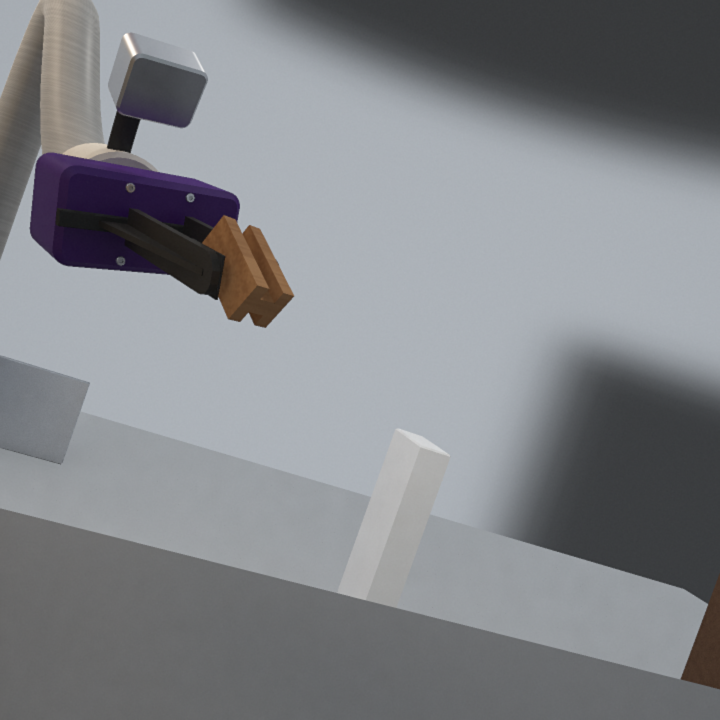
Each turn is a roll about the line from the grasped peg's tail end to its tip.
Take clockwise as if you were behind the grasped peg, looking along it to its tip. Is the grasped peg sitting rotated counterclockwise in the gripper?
Yes
